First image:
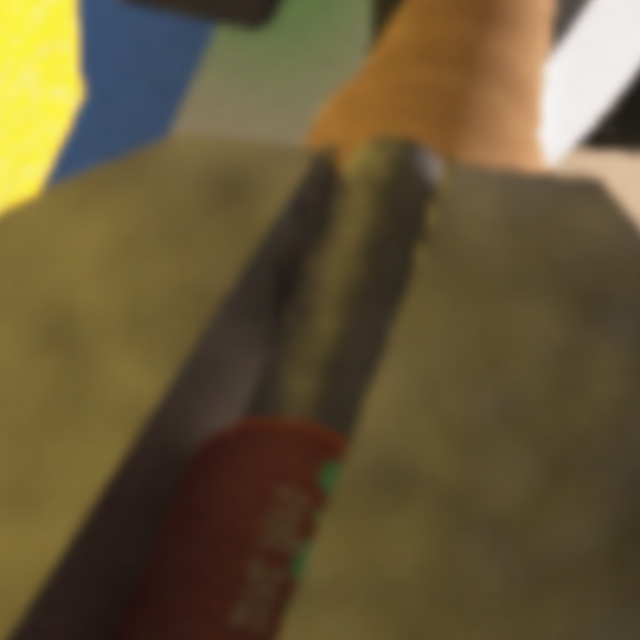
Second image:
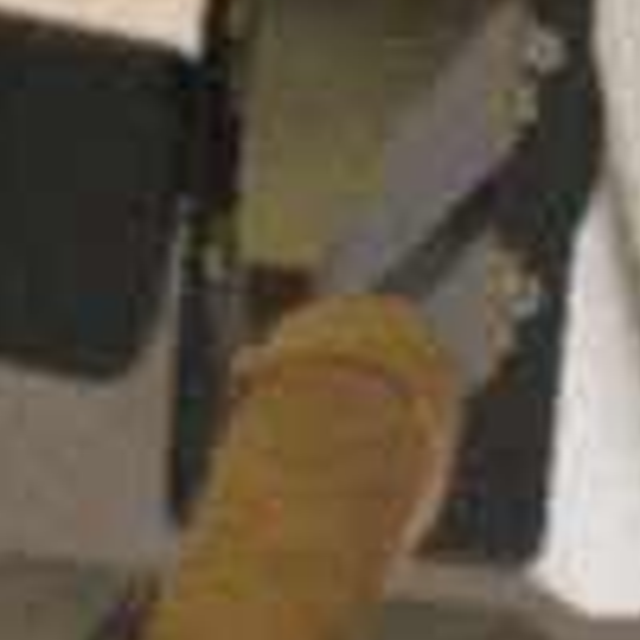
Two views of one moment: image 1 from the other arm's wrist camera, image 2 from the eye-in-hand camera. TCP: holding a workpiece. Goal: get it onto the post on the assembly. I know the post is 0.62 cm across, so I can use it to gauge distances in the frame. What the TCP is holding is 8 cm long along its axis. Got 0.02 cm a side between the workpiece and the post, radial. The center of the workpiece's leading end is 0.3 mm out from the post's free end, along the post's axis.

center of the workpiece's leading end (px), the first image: (386, 292)
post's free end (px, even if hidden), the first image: (397, 174)
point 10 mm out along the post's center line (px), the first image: (415, 121)
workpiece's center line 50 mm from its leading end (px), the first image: (470, 44)
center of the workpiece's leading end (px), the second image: (357, 393)
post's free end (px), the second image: (258, 385)
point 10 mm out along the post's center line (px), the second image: (243, 415)
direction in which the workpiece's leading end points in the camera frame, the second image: [-0.01, 0.00, 1.00]
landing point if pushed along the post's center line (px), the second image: (357, 392)
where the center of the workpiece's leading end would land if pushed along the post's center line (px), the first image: (385, 294)
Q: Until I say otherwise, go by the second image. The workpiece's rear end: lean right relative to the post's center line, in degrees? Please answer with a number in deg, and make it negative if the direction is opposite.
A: -1
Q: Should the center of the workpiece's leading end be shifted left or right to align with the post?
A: left
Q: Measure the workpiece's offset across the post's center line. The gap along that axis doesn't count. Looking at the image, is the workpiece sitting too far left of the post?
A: No
